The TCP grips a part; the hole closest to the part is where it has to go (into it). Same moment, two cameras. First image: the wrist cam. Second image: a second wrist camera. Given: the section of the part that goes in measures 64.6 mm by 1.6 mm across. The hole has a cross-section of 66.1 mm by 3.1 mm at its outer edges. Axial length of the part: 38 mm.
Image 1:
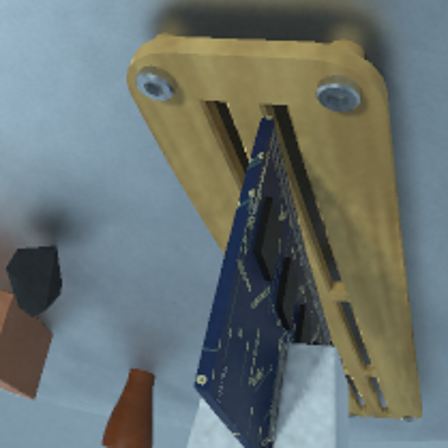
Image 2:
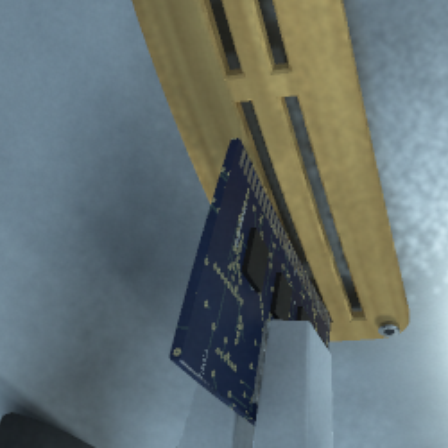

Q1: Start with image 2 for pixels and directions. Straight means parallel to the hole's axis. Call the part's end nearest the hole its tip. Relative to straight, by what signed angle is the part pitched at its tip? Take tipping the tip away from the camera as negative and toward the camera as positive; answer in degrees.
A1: +9°
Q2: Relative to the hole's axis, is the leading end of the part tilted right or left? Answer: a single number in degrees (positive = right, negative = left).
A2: -2
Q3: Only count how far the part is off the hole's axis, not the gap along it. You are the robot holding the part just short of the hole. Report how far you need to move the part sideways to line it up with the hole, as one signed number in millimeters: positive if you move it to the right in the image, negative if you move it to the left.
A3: -0.8 mm
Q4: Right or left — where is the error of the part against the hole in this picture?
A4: Right
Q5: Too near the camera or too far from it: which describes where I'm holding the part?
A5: Too near the camera.
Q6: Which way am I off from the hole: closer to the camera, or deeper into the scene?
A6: Closer to the camera.
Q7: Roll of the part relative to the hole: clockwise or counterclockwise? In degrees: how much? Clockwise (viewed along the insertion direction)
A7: 0°
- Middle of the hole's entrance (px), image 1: (313, 224)
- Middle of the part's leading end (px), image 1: (302, 251)
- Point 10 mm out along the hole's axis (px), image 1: (304, 277)
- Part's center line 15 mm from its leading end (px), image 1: (290, 330)
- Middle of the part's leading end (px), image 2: (290, 248)
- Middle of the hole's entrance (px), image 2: (288, 233)
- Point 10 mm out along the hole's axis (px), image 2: (281, 269)
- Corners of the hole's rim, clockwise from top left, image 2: (234, 103), (250, 102), (330, 321), (318, 321)
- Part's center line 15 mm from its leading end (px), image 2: (280, 313)
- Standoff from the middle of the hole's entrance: 5.1 mm
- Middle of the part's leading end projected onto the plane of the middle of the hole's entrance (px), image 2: (293, 230)
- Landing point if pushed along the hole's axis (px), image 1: (306, 225)
